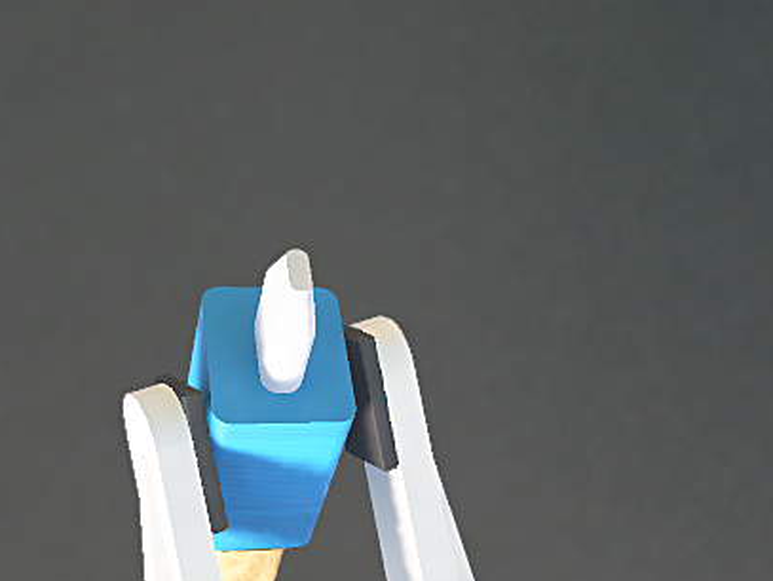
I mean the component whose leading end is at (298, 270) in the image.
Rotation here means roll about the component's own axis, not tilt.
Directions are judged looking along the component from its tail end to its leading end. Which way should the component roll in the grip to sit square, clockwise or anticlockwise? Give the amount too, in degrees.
18 degrees clockwise

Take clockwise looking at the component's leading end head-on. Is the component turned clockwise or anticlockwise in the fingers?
clockwise

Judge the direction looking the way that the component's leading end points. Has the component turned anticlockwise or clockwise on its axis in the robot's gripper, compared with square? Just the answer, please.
anticlockwise
